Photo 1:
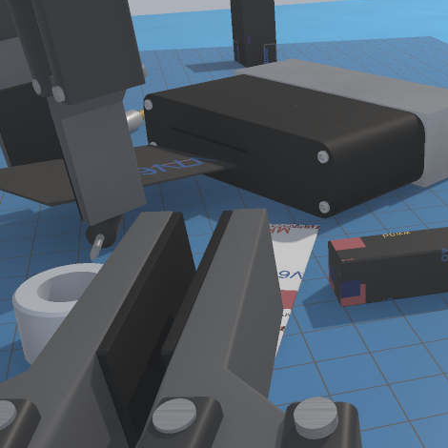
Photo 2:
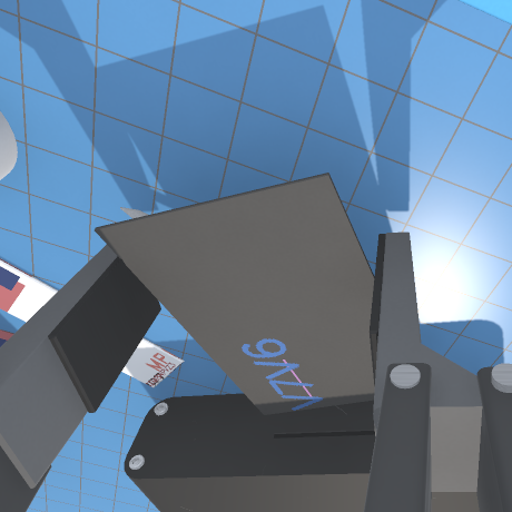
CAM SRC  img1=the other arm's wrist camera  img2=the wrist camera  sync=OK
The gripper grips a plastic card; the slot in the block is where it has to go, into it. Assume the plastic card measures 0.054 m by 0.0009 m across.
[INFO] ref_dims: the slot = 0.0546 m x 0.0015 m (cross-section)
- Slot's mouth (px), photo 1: (206, 139)
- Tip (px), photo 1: (192, 155)
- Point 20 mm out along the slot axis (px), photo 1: (168, 150)
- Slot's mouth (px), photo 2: (353, 432)
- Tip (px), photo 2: (341, 403)
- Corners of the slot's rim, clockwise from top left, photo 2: (276, 433), (435, 427), (435, 431), (275, 437)
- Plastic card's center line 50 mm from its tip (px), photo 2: (277, 308)
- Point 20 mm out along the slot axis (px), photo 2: (340, 395)
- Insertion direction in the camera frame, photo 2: [0.17, 0.77, 0.61]
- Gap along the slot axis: 10.0 mm
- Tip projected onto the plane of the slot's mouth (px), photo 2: (348, 421)
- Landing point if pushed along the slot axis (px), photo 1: (211, 149)

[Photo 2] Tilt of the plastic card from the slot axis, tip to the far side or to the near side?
Far side

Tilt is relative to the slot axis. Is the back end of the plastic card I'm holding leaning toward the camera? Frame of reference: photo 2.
Yes.

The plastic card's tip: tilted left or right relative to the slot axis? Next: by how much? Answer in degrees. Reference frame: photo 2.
Right, 8 degrees

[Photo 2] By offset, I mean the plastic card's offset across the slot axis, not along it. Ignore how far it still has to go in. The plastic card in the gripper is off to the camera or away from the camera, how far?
Away from the camera, 4.8 mm.

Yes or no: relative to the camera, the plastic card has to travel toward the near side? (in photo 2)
Yes

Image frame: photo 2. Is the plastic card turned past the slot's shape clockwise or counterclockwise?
counterclockwise

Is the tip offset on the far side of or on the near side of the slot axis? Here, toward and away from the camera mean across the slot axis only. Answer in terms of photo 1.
Near side

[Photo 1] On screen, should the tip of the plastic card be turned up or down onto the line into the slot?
up
